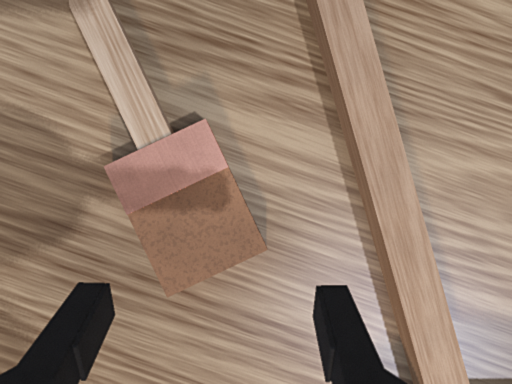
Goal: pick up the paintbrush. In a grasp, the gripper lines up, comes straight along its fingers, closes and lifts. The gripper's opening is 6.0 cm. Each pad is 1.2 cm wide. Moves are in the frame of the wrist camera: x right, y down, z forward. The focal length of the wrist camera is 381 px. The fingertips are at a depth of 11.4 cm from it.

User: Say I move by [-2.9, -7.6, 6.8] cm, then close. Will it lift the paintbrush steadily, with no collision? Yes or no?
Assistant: No

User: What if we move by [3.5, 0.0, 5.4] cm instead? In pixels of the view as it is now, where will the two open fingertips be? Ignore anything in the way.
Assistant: [238, 264] and [374, 265]

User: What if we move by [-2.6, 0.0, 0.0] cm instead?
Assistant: [24, 298] and [225, 300]

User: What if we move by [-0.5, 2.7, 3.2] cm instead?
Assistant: [130, 345] and [287, 346]

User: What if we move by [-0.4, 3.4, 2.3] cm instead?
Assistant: [126, 375] and [293, 376]
